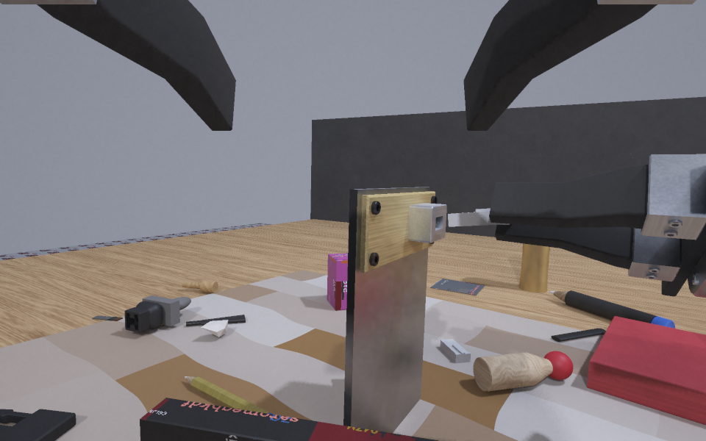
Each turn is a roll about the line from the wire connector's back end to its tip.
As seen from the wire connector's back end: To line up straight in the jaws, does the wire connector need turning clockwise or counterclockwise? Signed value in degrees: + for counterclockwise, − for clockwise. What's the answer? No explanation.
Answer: -30
